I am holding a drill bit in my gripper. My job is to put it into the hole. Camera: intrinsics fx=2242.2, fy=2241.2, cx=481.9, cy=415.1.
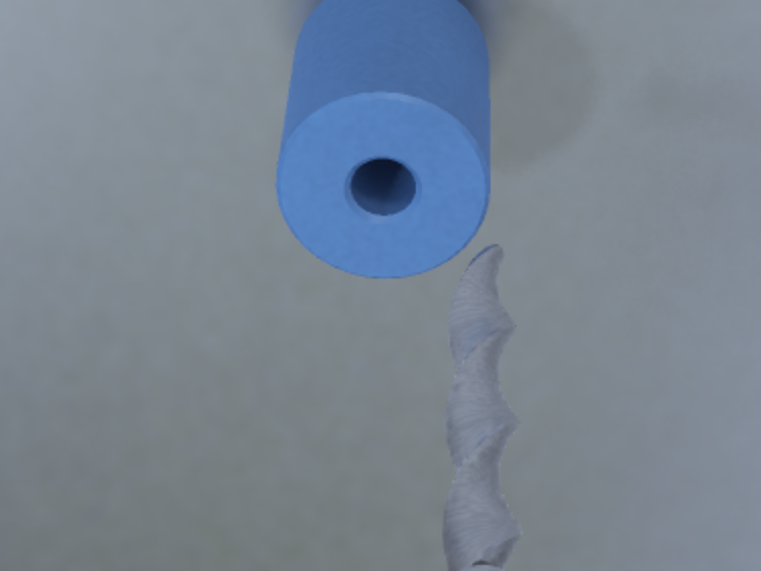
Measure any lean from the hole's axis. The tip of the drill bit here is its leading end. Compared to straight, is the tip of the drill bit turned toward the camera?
No
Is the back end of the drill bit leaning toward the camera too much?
Yes
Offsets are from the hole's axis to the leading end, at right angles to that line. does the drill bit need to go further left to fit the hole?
yes
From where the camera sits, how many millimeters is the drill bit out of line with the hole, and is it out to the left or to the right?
8.1 mm, to the right
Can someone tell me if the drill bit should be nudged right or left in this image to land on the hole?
It should be nudged left.
